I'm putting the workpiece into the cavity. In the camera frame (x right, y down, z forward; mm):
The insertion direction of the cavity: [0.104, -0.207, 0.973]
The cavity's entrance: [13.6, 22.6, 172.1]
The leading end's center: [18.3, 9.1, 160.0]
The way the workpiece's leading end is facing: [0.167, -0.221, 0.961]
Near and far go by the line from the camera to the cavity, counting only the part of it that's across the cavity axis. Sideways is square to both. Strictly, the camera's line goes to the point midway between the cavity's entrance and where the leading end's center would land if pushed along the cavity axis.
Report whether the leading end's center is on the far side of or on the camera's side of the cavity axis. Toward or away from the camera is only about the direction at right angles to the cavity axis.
camera's side
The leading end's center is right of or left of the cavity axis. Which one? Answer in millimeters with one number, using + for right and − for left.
5.4
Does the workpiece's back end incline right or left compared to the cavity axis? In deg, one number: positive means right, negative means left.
-4
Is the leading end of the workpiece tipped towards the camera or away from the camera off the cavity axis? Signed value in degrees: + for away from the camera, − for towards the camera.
-1
